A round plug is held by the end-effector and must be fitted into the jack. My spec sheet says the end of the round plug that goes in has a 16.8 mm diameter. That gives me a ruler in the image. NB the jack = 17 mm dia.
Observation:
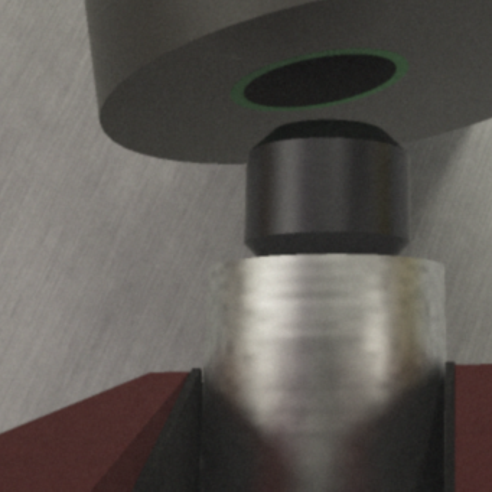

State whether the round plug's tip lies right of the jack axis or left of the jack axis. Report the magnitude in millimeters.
0.1 mm left
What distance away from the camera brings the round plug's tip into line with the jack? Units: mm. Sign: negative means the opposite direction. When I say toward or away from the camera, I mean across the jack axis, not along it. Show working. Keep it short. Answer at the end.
Tip at (329, 133), jack at (321, 82)
Gap along the axis ≈ 7.0 mm
Pushed straight in, it lands at (317, 71)
Its miss has a component of 11.4 px towards the camera
Scale that way ≈ 2.86 px/mm
Offset = 11.4 / 2.86 = 4.0 mm
Answer: 4.0
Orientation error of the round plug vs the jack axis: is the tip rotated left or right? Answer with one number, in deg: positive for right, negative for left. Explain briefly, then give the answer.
Tip at (329, 133)
30 mm back along its center line: (326, 436)
If it were straight, that would be at (384, 428)
The difference has a component of 58.8 px left
At about 10.51 px/mm, that's 58.8 / 10.51 = 5.6 mm
Its rear end leans asin(5.6 / 30) = 11° that way, so its tip points right
Answer: 11
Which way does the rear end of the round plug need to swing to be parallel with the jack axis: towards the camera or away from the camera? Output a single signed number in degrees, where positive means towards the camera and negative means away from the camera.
0
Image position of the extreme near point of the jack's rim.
(316, 57)
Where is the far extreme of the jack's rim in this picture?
(325, 103)
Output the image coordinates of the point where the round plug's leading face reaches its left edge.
(272, 134)
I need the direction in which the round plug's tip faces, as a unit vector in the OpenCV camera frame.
[-0.02, -0.96, 0.26]
